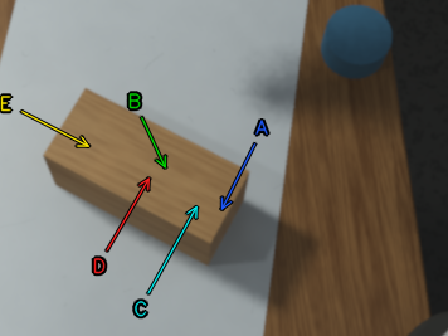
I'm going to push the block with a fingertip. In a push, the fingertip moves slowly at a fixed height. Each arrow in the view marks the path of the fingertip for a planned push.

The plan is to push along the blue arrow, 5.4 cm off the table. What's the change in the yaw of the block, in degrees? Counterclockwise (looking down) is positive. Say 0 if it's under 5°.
-24
